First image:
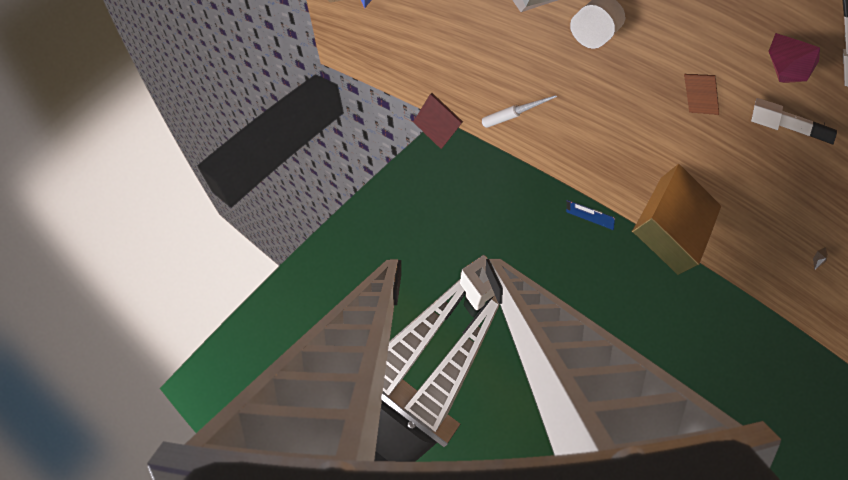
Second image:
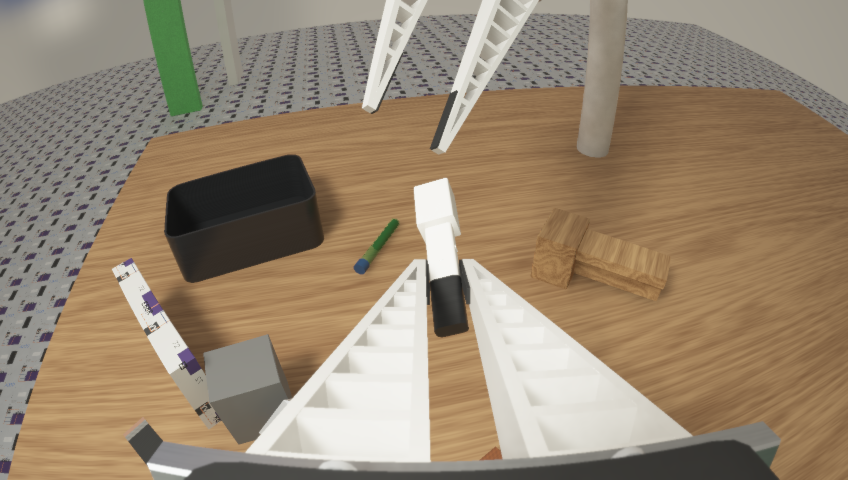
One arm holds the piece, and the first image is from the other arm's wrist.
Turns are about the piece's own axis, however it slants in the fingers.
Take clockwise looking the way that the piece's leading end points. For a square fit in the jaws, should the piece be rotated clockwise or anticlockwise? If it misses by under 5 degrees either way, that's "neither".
clockwise
